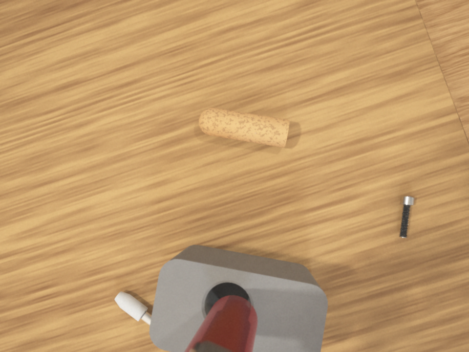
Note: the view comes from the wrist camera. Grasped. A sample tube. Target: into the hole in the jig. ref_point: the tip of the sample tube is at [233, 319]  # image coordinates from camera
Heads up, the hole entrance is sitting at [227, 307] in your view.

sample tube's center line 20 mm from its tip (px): [228, 333]
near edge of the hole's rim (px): [232, 283]
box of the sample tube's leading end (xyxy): [212, 297, 255, 341]
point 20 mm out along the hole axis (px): [224, 318]
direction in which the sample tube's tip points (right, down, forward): [0.13, 0.06, 0.99]
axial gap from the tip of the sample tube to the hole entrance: 15 mm
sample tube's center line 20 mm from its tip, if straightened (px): [230, 333]
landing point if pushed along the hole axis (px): [235, 310]
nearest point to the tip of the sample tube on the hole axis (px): [225, 315]

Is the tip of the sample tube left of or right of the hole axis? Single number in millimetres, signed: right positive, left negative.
5

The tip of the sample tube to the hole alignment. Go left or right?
left

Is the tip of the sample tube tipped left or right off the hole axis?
right

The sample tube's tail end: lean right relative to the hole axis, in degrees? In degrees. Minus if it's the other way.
-3.8
